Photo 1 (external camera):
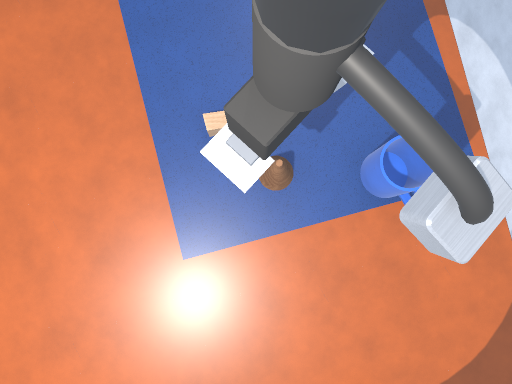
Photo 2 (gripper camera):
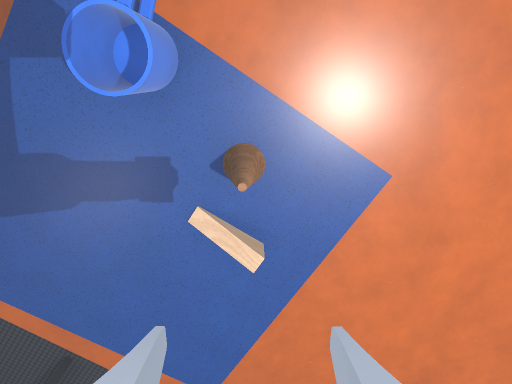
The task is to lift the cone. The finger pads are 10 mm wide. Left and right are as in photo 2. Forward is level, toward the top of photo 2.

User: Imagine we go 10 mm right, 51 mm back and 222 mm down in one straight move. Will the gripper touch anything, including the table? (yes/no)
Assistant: no
